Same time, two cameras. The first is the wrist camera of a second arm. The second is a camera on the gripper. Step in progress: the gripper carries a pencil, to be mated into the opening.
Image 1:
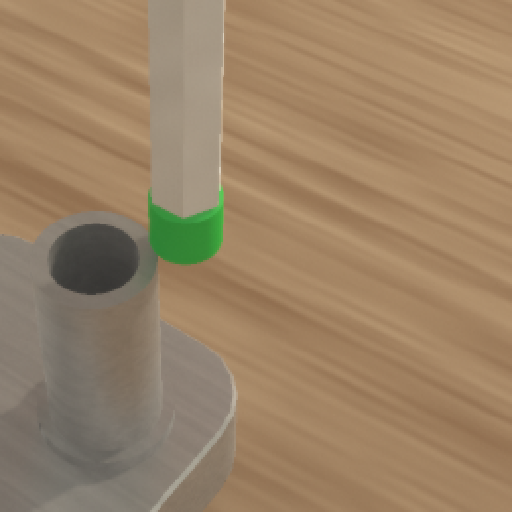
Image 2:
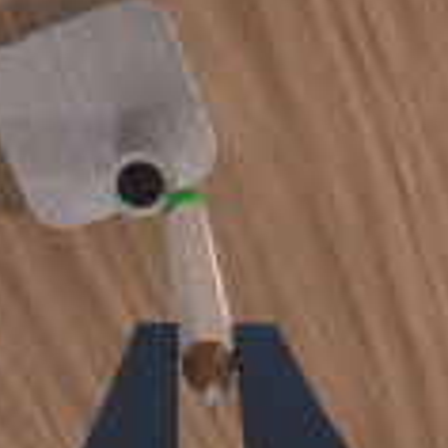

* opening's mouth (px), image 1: (93, 258)
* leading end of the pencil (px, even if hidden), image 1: (185, 242)
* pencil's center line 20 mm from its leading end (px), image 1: (186, 137)
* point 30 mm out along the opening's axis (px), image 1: (80, 106)
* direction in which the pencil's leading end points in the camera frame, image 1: [-0.01, 0.68, 0.73]
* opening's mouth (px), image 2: (140, 184)
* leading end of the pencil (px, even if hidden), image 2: (185, 206)
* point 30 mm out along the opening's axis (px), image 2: (134, 223)
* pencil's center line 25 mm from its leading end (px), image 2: (190, 237)
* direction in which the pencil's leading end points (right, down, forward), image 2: [-0.04, -0.37, 0.93]
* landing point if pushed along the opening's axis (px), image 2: (185, 205)
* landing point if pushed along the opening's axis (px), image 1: (185, 248)
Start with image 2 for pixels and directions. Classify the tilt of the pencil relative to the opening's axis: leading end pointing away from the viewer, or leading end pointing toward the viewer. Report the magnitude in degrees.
2° away
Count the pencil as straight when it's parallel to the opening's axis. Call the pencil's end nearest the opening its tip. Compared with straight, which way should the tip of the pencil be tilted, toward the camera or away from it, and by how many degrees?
Toward the camera, 2°
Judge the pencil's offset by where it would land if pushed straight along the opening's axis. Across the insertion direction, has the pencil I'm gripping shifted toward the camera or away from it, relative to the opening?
It has shifted away from the camera.
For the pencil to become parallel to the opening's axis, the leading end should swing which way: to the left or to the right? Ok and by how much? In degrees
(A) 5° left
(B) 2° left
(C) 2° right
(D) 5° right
C
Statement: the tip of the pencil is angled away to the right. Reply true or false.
false
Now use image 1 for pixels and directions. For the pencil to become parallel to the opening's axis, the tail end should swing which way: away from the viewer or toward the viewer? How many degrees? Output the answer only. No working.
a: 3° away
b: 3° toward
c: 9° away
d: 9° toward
b
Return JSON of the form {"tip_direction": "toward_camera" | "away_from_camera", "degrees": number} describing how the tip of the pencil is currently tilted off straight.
{"tip_direction": "toward_camera", "degrees": 3}
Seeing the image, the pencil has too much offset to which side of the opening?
The right
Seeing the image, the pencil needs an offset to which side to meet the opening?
The left
